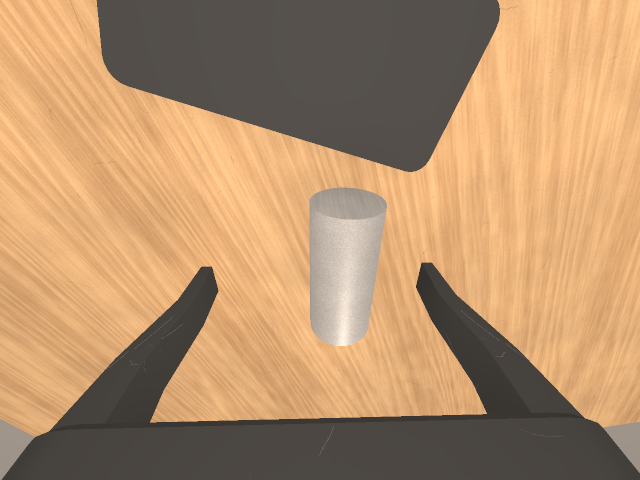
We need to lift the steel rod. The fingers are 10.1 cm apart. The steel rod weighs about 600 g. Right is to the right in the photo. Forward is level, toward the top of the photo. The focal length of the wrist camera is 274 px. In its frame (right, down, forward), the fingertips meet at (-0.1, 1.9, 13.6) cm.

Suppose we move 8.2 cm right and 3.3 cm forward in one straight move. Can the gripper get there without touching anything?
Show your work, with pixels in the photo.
Path of the gripper's tip: (317, 277) to (505, 216)
Height above the table: 2.7 cm to 2.7 cm
After 5.3 cm, a finger hits the steel rod at (315, 257).
Answer: No
